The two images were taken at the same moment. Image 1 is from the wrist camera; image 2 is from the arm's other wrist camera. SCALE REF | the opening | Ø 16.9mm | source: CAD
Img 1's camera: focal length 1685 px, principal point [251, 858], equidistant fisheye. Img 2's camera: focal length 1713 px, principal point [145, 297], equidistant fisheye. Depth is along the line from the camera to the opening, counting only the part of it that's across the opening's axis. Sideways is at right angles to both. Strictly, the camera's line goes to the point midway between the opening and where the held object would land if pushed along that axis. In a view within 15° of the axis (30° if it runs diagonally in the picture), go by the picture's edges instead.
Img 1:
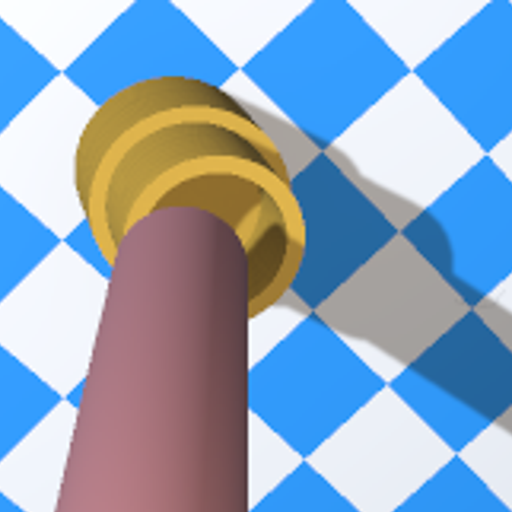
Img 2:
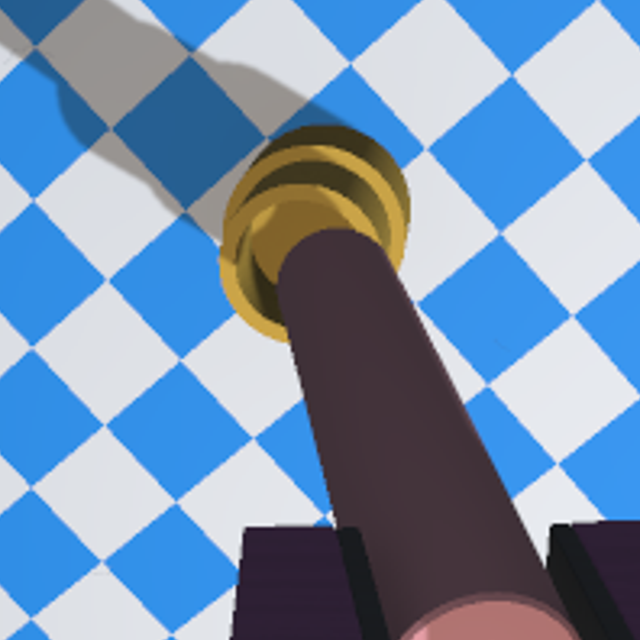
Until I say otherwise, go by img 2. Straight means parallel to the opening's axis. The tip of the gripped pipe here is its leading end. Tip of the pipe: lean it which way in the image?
Right

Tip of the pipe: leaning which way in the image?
Left

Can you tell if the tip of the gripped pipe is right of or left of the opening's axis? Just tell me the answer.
Right

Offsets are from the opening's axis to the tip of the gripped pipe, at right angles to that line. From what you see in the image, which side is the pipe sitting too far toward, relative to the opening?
The right

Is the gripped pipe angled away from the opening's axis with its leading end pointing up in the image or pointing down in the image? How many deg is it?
Up, 1°
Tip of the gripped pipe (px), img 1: [181, 269]
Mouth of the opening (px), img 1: [214, 243]
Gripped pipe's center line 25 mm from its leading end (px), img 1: [172, 346]
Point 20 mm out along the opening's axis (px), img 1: [248, 300]
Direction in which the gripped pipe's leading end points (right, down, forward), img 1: [0.00, -0.61, 0.80]
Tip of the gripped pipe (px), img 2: [336, 285]
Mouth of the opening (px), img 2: [300, 265]
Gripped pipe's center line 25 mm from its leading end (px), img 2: [360, 350]
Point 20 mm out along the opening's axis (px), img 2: [282, 307]
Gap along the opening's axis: 9 mm
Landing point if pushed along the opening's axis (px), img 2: [342, 267]
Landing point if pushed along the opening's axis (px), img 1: [168, 245]
